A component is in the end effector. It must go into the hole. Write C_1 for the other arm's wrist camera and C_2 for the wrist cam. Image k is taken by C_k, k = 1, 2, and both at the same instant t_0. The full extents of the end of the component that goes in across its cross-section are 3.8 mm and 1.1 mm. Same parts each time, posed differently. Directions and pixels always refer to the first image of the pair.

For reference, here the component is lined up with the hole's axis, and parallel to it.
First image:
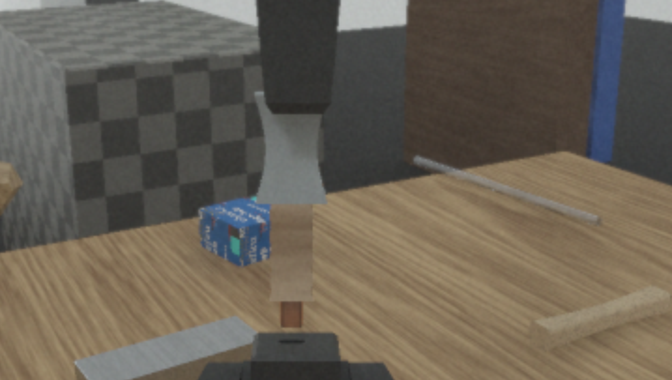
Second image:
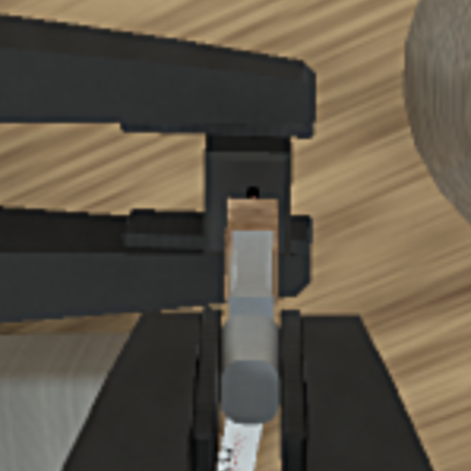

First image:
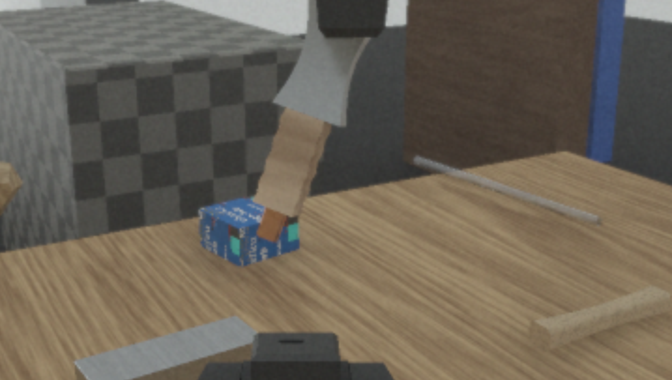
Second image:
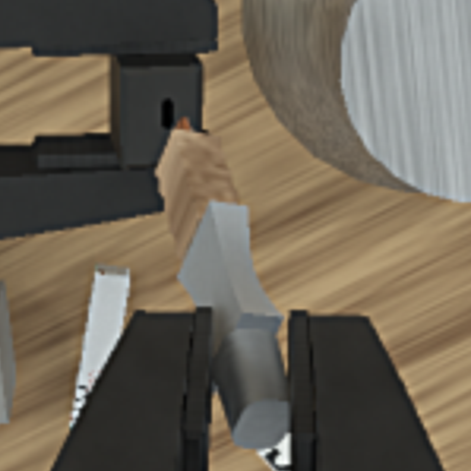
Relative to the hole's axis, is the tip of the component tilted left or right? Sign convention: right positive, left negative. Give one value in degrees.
-19

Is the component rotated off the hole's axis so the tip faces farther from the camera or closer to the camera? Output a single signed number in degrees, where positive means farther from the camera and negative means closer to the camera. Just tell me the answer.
-2

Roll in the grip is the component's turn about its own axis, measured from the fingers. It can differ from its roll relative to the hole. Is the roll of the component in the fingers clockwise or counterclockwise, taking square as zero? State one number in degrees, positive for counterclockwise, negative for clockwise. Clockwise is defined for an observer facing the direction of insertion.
-20

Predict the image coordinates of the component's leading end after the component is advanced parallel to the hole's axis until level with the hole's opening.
[267, 343]

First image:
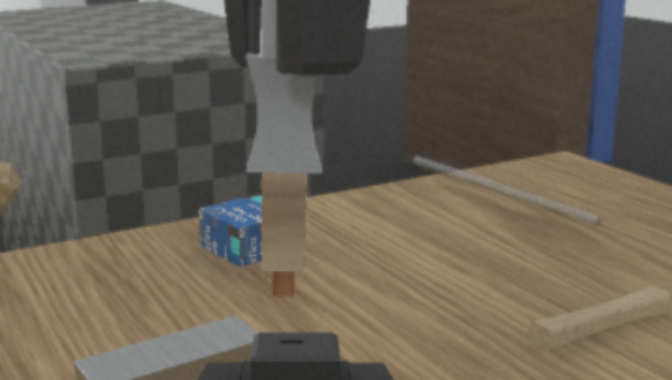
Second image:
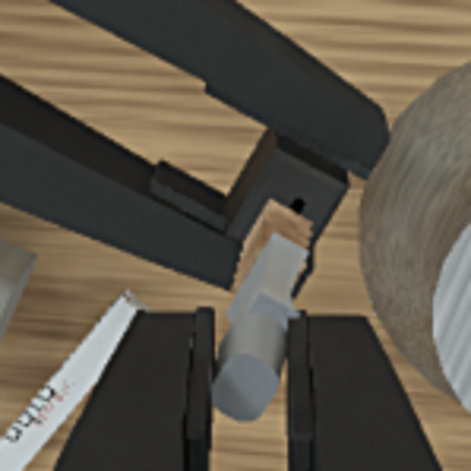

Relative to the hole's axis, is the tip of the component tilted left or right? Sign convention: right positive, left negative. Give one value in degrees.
-1

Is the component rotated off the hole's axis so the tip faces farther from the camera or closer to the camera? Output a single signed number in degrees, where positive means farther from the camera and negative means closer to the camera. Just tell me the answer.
+5

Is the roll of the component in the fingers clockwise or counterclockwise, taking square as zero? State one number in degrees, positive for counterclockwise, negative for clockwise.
-28

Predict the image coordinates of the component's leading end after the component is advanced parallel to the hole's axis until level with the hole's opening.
[283, 347]
